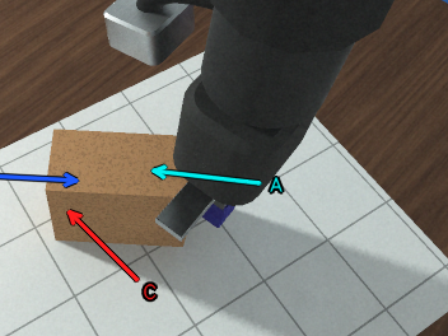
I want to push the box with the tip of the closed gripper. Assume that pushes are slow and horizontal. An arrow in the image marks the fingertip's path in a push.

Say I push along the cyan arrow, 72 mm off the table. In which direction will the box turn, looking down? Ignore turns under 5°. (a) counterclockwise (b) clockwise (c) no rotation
c
